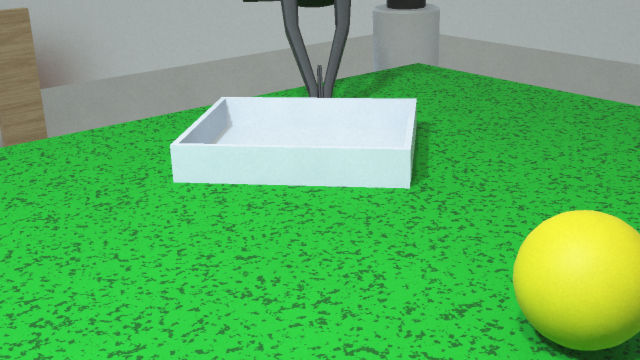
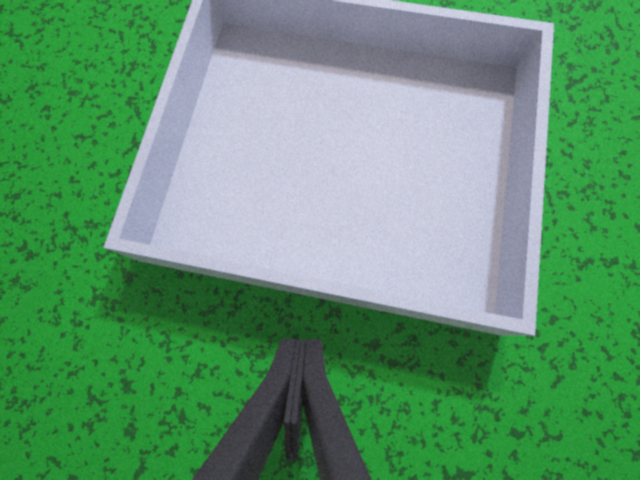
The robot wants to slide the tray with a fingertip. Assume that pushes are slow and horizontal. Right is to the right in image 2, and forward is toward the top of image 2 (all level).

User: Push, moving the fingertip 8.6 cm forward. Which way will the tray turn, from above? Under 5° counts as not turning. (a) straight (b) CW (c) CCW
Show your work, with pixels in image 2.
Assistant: The push goes from (301, 354) to (305, 137).
In image 2, it goes mostly up.
The center of mass is at (342, 150).
The push's line passes left of the center of mass.
Pushing up, left of the center of mass, turns it clockwise.
Answer: b

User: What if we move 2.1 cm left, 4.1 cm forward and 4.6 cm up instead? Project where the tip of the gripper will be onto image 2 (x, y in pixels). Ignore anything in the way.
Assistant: (210, 203)

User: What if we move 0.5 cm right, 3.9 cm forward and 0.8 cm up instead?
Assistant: (313, 243)

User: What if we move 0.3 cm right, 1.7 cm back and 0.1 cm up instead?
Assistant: (309, 407)
